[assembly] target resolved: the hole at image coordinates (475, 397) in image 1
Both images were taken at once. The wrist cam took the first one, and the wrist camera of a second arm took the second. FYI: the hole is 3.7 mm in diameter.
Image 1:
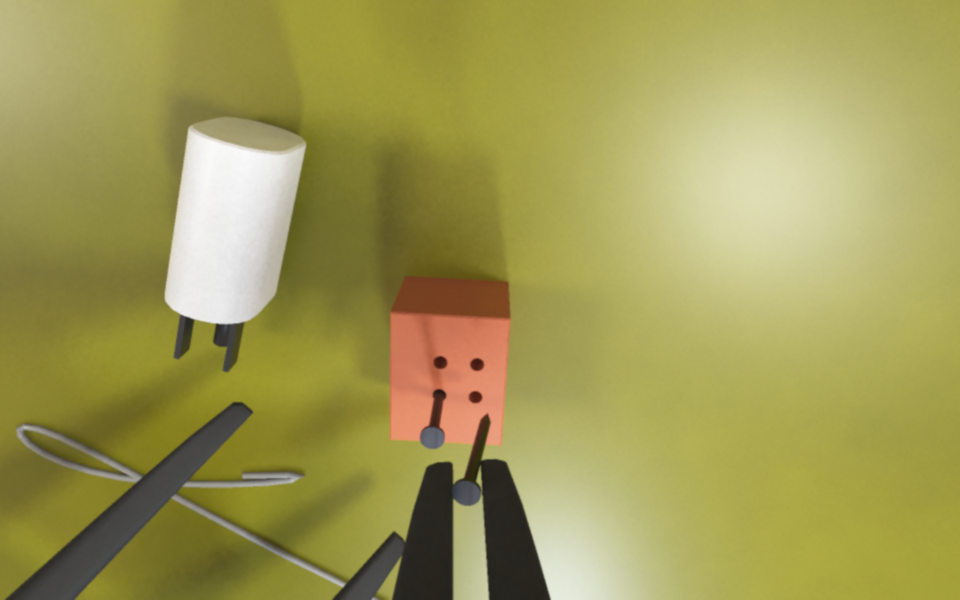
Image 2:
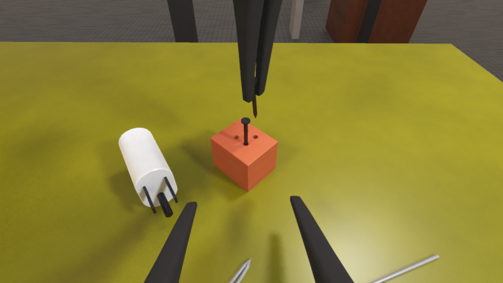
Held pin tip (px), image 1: (487, 413)
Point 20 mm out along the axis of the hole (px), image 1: (472, 439)
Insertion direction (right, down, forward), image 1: [0.01, -0.34, 0.94]
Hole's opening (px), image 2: (255, 136)
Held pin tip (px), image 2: (255, 118)
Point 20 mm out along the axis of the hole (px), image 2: (255, 114)
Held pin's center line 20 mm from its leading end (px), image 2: (253, 94)
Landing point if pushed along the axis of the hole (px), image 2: (255, 132)
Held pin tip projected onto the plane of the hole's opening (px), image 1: (488, 387)

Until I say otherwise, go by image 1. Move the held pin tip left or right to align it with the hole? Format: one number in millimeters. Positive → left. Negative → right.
3.2

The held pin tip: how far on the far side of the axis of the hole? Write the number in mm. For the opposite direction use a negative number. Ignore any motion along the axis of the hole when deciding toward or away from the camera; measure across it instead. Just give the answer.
-2.9

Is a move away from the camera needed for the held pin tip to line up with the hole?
Yes

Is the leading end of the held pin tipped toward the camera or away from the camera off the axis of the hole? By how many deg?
0°

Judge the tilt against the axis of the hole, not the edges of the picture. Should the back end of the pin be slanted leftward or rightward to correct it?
It should be slanted rightward.

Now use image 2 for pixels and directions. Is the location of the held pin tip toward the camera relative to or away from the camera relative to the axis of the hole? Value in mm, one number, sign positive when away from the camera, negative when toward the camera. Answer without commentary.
4.3

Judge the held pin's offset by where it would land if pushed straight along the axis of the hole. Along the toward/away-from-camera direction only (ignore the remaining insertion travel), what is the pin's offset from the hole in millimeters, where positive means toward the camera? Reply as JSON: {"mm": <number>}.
{"mm": -4.3}
